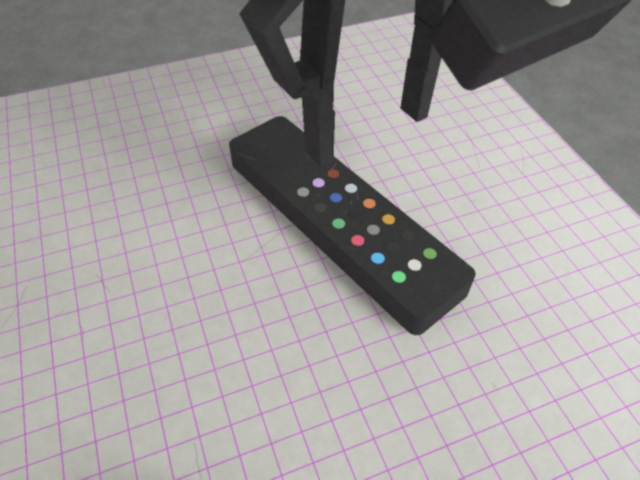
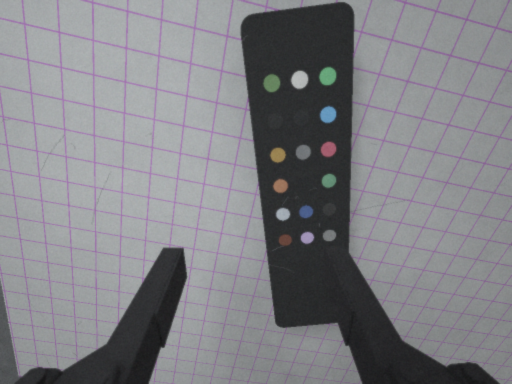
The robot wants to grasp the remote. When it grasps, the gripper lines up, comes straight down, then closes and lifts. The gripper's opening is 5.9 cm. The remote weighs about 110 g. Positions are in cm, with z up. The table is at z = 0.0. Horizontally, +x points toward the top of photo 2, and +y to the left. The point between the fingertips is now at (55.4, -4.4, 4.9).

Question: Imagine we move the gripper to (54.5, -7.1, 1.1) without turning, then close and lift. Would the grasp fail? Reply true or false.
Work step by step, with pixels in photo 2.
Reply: Open fingertips: (250, 234) and (353, 233)
Their height above the table: 1.1 cm
Way in: clear.
The fingers overlap it by 0.7 cm from their tips.
Width at the pads: 4.6 cm
Once gripped, the pads press on it about 5° from head-on.
Weight: about 110 g
Center of mass: (302, 197), 2.1 cm horizontally from the middle of where it's gripped
The pads can hold that.
Answer: false
